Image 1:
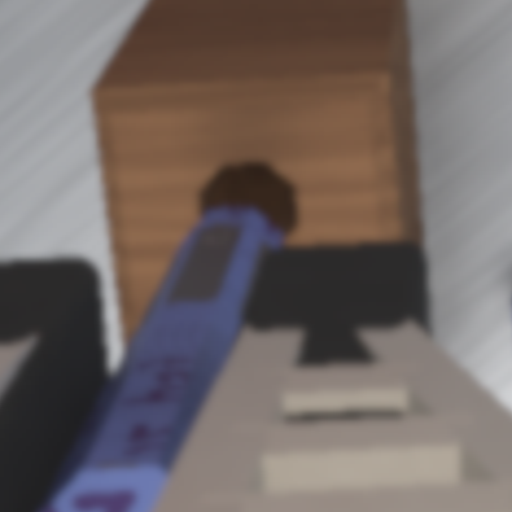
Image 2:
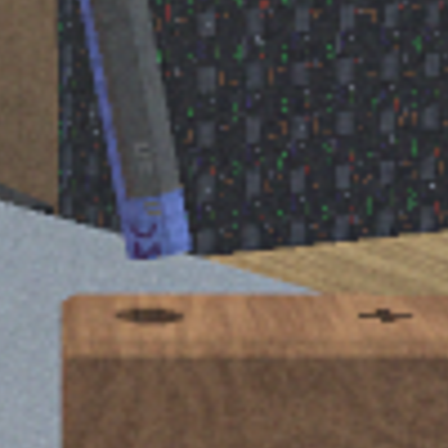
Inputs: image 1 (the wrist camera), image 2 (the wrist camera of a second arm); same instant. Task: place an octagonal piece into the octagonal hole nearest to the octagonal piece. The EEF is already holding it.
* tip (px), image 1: (234, 257)
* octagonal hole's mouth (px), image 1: (247, 210)
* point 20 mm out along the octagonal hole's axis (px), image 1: (218, 311)
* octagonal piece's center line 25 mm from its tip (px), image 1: (205, 337)
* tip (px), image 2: (159, 252)
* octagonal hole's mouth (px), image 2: (150, 314)
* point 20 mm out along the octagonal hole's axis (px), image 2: (152, 148)
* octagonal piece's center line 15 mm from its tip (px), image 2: (136, 127)
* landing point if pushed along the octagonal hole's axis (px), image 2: (157, 315)
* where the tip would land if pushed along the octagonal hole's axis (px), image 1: (244, 220)
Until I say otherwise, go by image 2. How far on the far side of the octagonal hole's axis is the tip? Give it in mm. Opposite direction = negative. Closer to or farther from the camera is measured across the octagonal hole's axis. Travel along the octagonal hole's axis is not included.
-0.3
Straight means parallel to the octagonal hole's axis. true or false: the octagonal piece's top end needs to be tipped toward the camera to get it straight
true
